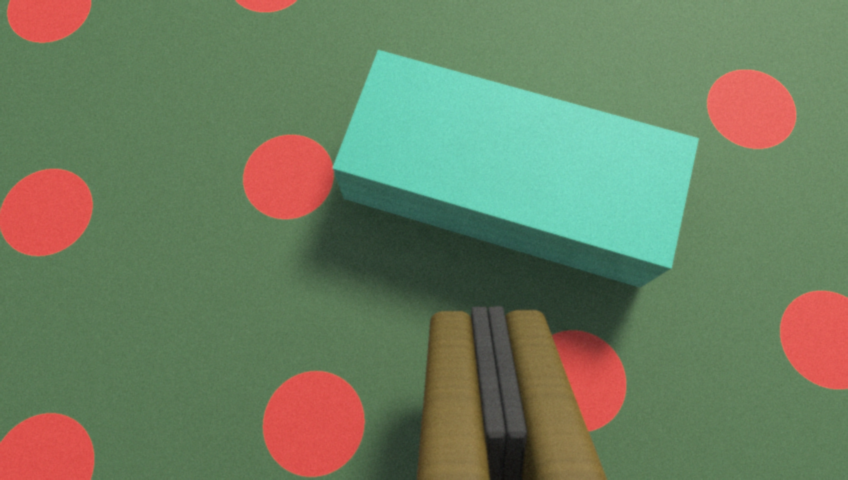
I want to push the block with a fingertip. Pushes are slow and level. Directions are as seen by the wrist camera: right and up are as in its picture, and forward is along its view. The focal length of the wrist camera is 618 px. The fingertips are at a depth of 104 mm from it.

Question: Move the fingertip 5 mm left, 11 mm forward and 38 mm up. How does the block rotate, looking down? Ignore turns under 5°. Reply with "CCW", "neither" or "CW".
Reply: CW
